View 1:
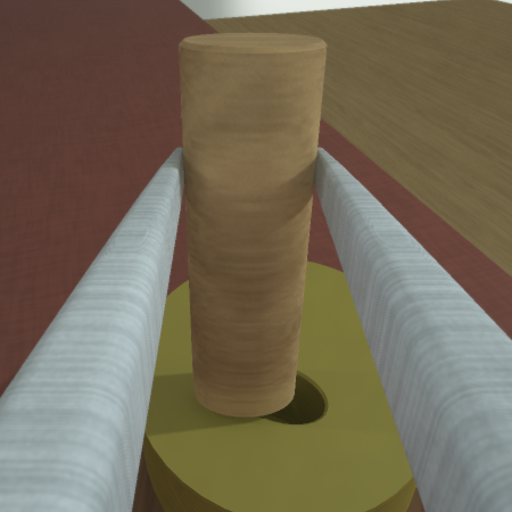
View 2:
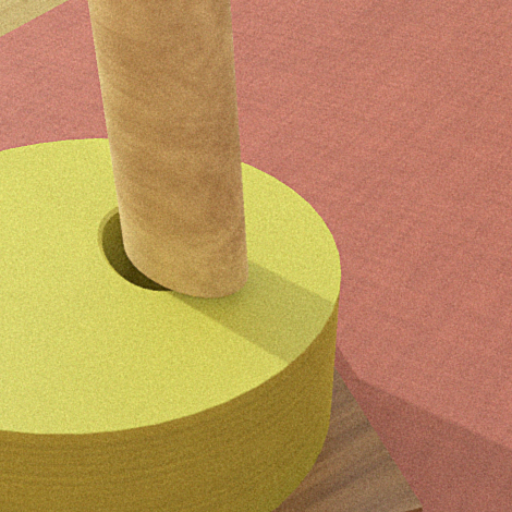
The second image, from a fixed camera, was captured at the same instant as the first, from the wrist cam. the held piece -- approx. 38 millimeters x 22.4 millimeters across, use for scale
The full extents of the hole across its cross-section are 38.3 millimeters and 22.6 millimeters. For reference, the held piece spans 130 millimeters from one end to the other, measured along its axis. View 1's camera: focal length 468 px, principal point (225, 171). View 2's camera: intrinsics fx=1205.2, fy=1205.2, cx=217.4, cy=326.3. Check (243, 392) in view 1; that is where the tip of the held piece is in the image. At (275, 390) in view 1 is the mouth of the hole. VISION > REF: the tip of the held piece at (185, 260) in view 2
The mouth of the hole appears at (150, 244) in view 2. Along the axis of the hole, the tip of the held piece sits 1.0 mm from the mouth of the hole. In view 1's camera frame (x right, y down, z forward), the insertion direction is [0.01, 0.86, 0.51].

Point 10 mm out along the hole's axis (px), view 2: (148, 209)
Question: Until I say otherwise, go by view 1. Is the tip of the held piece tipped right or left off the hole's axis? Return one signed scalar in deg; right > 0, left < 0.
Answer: 0
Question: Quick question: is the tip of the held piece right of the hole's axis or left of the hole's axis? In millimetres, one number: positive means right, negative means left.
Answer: -11.8
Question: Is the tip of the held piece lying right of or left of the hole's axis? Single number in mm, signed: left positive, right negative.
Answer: 11.8
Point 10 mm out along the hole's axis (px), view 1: (276, 373)
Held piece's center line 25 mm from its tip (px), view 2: (175, 171)
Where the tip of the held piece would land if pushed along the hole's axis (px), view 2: (185, 263)
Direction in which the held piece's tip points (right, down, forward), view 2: [0.07, 0.76, 0.64]
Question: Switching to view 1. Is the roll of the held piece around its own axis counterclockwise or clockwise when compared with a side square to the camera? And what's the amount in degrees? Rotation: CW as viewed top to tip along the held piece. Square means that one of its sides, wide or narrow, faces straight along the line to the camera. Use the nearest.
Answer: 3° counterclockwise
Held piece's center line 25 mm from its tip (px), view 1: (245, 343)
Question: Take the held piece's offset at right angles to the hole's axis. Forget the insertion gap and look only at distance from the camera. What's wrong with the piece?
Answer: Too close to the camera.
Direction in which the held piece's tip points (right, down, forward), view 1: [0.00, 0.90, 0.44]
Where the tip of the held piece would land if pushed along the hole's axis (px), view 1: (243, 394)
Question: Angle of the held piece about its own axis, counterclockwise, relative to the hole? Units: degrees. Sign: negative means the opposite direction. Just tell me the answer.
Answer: 22
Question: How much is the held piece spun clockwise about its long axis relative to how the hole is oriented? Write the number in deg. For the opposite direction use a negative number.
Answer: -22
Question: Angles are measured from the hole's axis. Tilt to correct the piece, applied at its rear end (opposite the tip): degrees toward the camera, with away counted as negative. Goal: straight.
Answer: 5°
